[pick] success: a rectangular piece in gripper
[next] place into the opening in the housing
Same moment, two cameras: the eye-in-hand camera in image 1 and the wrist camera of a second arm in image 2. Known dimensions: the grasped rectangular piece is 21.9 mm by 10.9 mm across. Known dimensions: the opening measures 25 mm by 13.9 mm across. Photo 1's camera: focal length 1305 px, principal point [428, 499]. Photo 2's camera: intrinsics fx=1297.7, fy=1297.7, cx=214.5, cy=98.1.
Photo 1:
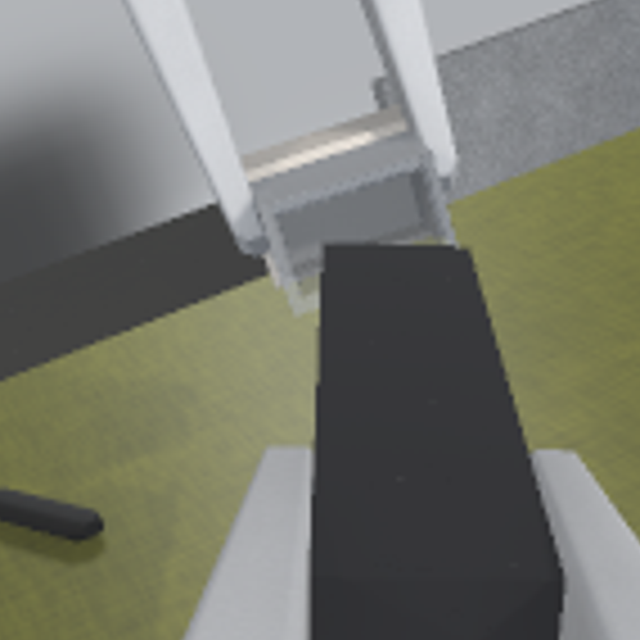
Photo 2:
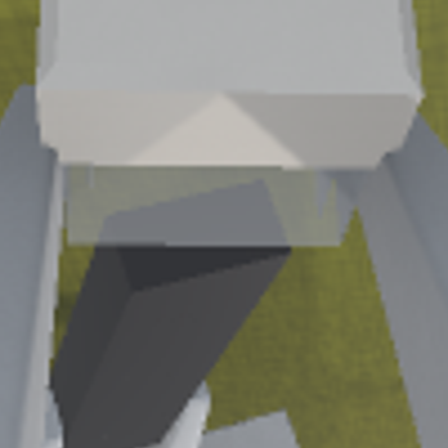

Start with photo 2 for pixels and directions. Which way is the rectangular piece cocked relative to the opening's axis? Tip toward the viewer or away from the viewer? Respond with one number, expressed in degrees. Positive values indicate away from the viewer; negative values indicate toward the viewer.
1

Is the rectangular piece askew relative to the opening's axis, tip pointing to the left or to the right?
right

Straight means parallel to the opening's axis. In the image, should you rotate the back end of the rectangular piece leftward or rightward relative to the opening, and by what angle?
Rightward, 8°

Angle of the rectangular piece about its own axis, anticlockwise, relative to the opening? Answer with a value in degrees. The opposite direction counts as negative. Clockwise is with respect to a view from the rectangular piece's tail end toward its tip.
-18

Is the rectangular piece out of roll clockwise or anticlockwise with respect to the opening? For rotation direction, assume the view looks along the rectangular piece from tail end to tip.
clockwise

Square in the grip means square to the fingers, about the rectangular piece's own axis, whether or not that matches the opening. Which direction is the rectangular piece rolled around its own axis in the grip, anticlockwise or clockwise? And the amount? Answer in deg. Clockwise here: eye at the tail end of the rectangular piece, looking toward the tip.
0°

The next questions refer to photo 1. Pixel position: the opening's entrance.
[362, 235]

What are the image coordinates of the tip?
[394, 279]

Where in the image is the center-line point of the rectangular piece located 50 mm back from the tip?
[410, 417]

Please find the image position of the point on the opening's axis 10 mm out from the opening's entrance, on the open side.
[372, 250]

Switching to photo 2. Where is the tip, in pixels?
[200, 233]

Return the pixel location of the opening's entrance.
[203, 168]

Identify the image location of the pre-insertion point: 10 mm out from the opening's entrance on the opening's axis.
[197, 206]

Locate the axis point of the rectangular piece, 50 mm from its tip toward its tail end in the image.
[135, 357]

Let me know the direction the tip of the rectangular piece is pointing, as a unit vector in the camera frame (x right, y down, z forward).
[0.22, -0.49, -0.85]

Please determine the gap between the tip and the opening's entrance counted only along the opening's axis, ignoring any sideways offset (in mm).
22 mm

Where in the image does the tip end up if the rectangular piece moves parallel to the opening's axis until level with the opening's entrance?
[211, 155]

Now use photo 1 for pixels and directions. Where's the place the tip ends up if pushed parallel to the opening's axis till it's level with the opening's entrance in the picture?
[371, 242]
